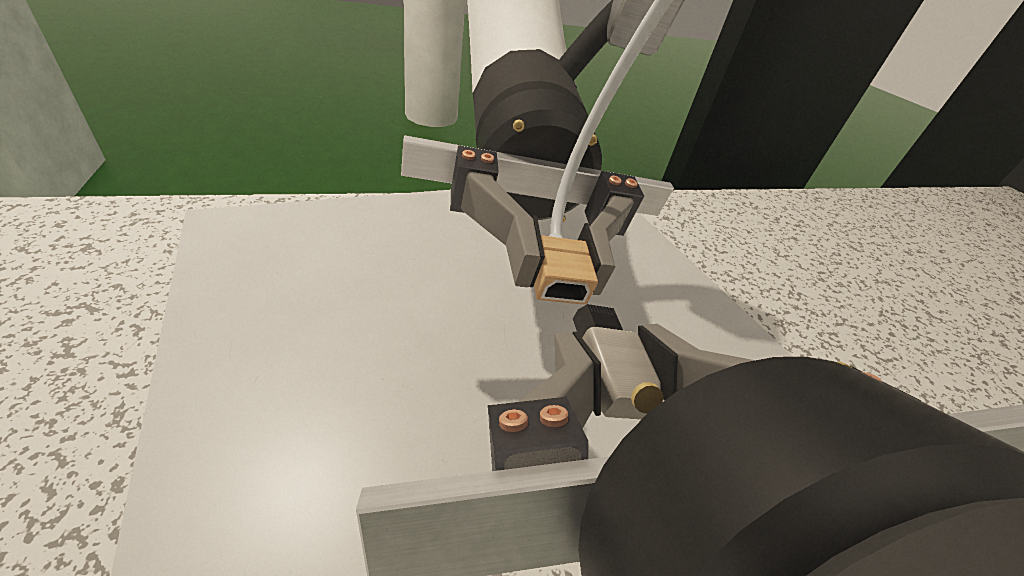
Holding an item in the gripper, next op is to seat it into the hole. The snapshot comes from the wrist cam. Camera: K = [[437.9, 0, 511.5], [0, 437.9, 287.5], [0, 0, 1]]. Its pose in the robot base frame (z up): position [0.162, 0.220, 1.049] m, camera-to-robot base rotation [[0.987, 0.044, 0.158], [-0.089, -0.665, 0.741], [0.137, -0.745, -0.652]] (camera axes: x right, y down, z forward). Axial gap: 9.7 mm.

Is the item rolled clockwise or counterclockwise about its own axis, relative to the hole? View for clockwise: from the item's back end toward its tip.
clockwise
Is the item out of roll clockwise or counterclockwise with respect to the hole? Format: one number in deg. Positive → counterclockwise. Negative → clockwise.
-5
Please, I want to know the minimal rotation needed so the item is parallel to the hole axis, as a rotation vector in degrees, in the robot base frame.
[5, 0, -3]
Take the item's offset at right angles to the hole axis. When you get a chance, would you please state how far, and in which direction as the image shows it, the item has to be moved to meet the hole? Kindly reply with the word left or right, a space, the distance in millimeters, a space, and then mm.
left 7.9 mm
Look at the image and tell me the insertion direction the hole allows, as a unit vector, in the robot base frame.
[0.00, 1.00, 0.08]
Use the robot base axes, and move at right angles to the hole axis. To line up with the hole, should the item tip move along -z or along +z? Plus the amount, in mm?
+z, 0.4 mm
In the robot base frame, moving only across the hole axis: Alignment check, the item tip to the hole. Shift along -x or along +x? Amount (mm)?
-x, 8.8 mm
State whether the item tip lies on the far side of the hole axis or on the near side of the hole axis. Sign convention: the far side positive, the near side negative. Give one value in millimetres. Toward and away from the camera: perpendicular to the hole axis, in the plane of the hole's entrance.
3.9
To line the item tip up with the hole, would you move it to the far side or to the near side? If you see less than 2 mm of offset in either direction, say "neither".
near side
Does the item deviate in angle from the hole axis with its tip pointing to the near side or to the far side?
far side
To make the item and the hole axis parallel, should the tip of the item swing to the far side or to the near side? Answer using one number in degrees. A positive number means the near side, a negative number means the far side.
3
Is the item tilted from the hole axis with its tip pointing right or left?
left
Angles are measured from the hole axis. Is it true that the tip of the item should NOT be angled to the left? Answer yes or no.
yes
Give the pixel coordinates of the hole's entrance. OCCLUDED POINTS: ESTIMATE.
[567, 291]
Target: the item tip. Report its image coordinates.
[595, 313]
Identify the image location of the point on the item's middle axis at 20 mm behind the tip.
[613, 358]
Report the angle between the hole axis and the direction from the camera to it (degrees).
48 deg
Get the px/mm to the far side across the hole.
1.9
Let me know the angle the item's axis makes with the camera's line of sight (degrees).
49 deg
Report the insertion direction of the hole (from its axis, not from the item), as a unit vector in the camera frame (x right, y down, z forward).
[-0.08, -0.72, 0.69]
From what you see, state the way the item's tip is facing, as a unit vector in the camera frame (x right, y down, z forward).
[-0.13, -0.66, 0.74]
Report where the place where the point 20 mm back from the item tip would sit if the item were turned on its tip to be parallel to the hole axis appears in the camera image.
[608, 361]
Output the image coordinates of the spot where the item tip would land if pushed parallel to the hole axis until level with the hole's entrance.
[590, 293]
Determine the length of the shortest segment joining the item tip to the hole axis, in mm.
8.8 mm
